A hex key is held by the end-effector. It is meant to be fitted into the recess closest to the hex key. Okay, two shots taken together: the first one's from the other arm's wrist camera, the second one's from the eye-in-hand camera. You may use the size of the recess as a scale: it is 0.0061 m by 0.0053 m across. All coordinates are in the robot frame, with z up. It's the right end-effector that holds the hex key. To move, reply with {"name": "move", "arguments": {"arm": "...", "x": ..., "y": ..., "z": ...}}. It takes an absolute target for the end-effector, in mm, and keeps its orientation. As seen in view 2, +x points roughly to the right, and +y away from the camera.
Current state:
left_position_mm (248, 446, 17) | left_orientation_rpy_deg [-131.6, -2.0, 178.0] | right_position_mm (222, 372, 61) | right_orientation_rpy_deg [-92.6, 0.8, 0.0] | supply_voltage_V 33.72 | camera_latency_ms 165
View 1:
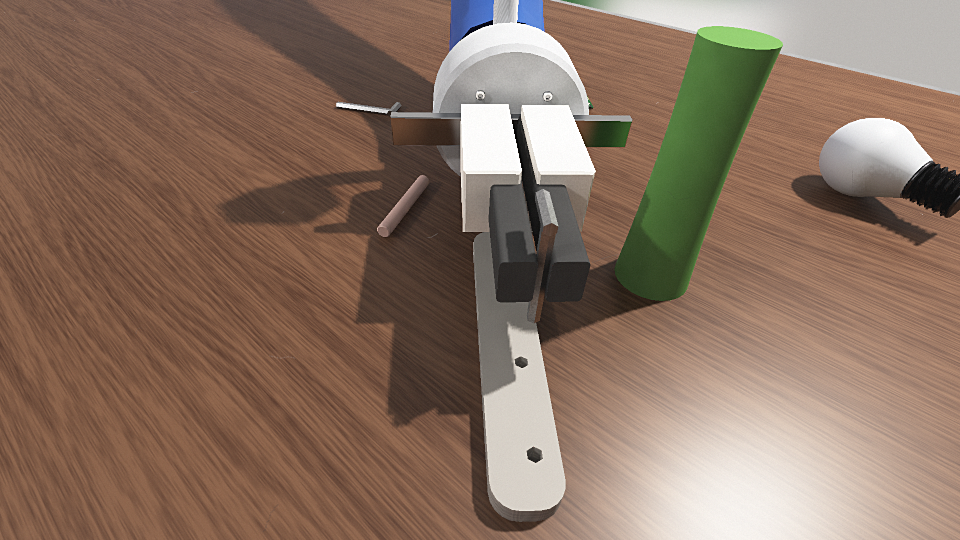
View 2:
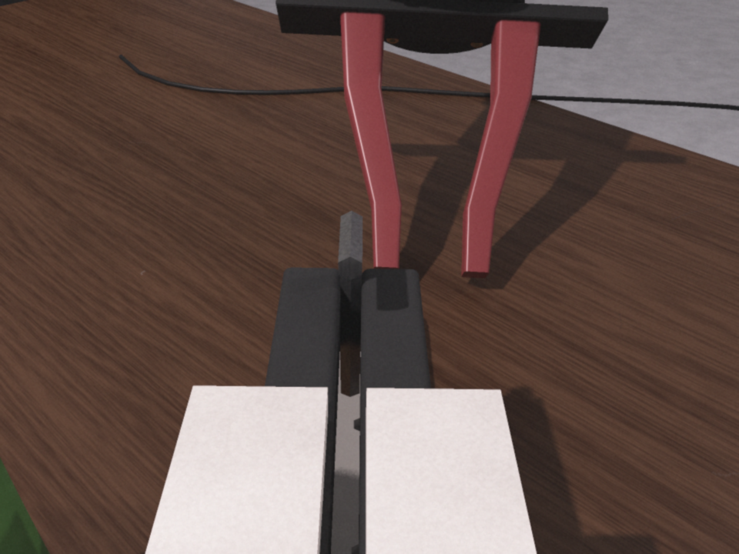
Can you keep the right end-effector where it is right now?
{"name": "move", "arguments": {"arm": "right", "x": 222, "y": 372, "z": 61}}
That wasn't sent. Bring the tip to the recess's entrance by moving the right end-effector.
{"name": "move", "arguments": {"arm": "right", "x": 225, "y": 378, "z": 42}}
